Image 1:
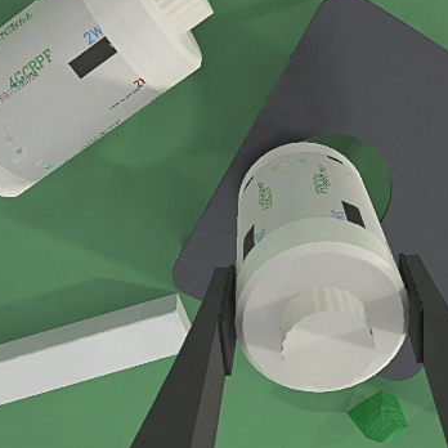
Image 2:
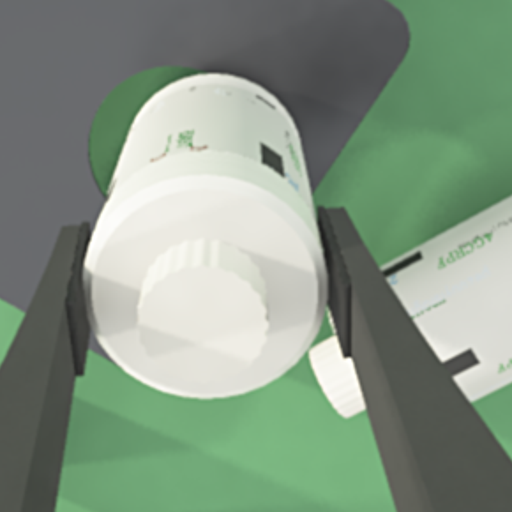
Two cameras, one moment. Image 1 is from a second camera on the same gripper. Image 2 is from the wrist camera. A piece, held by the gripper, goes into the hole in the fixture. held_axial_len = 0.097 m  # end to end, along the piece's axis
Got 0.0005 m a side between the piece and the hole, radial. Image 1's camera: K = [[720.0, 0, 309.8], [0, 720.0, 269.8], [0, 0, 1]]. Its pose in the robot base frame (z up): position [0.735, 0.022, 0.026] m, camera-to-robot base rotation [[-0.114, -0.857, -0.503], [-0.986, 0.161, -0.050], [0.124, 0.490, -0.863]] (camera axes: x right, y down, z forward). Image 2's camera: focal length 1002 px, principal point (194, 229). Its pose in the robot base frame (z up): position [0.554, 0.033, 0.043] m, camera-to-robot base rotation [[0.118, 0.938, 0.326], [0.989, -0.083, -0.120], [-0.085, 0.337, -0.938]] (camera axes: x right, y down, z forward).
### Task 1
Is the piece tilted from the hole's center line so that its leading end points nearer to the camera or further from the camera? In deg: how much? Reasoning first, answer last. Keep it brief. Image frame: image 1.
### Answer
Leading end at (302, 202)
50 mm back along its center line: (313, 264)
If it were straight, that would be at (320, 268)
The difference has a component of 6.4 px nearer to the camera
At about 2.83 px/mm, that's 6.4 / 2.83 = 2.3 mm
Its back end leans asin(2.3 / 50) = 3° that way, so its leading end points further from the camera
Answer: 3° further

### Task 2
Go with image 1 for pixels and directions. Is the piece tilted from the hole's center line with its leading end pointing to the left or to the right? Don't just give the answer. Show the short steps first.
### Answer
Leading end at (302, 202)
50 mm back along its center line: (313, 264)
If it were straight, that would be at (320, 268)
The difference has a component of 5.7 px to the left
At about 3.27 px/mm, that's 5.7 / 3.27 = 1.7 mm
Its back end leans asin(1.7 / 50) = 2° that way, so its leading end points to the right
Answer: Right
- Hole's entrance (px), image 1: (329, 194)
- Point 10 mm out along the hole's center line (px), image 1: (333, 205)
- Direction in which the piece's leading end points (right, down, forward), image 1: [-0.08, -0.46, 0.88]
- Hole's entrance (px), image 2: (174, 153)
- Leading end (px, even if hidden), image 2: (213, 158)
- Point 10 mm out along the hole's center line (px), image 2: (170, 163)
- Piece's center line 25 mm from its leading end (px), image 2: (211, 189)
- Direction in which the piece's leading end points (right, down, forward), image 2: [0.04, -0.37, 0.93]
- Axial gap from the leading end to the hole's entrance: 5.0 mm
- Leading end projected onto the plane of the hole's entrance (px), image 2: (214, 153)
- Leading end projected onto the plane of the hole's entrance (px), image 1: (300, 196)

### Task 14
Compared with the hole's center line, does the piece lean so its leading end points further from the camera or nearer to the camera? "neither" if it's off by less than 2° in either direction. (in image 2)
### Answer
neither
